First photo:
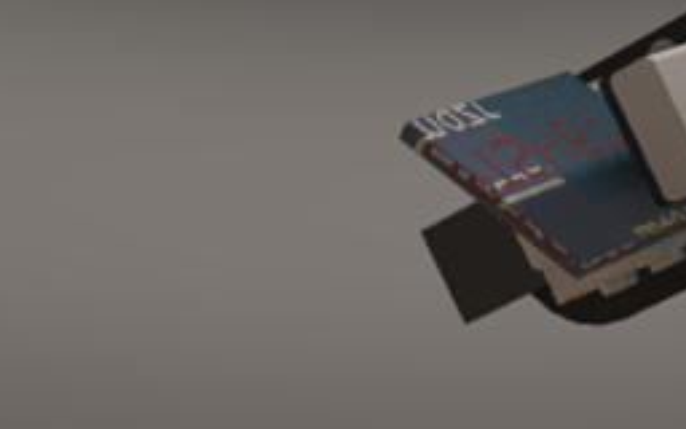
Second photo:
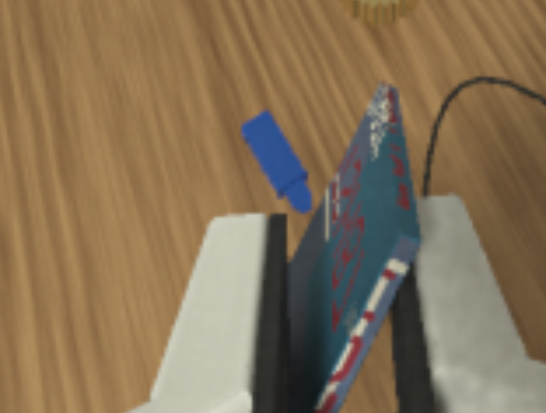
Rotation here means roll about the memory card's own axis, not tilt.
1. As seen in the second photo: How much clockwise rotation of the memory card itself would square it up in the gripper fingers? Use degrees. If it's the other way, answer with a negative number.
-30
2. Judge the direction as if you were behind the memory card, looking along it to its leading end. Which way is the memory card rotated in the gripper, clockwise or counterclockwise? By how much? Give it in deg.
clockwise, 30 degrees
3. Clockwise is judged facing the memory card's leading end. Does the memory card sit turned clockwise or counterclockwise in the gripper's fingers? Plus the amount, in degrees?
counterclockwise, 30 degrees
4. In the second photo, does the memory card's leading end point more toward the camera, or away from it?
away
